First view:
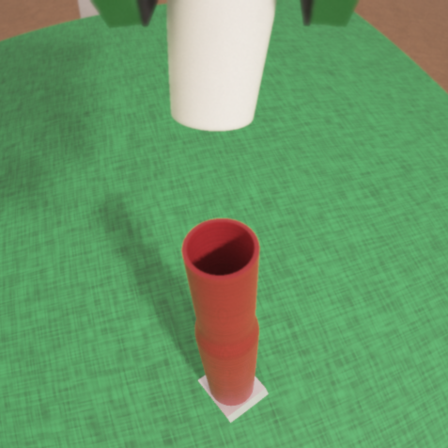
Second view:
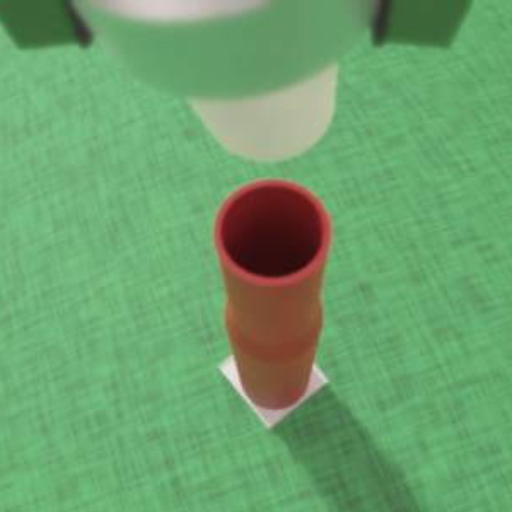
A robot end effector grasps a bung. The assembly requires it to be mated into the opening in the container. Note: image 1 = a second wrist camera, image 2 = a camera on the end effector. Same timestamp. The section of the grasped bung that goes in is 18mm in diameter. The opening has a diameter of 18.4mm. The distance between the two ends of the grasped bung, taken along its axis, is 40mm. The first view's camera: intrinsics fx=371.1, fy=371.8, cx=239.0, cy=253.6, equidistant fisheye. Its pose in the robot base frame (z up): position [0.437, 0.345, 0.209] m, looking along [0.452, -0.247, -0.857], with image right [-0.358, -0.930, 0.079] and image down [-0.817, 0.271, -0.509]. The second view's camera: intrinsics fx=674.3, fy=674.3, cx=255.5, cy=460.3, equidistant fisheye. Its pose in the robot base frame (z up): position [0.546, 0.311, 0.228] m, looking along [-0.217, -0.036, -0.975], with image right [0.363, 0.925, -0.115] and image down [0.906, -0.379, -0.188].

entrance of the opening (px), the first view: (220, 247)

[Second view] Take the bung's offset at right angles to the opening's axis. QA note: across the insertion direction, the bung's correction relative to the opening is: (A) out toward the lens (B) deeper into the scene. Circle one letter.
B

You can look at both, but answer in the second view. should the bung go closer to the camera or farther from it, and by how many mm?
farther from the camera, 1 mm
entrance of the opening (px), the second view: (272, 230)
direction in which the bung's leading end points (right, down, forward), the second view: [0.13, -0.06, 0.99]
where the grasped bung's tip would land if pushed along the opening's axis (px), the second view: (271, 235)
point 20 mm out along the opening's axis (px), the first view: (216, 192)
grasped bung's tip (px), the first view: (212, 112)
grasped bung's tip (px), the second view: (268, 103)
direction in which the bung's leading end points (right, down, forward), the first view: [-0.10, 0.71, 0.70]
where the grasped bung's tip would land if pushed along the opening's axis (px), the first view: (221, 244)

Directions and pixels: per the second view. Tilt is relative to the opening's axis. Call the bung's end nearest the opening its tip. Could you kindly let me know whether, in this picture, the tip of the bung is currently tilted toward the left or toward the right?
The tip is tilted toward the right.
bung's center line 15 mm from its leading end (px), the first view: (218, 37)
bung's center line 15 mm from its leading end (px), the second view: (251, 41)
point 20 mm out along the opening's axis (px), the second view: (271, 175)

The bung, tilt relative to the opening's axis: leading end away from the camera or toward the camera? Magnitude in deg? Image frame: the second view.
away, 8.4 degrees
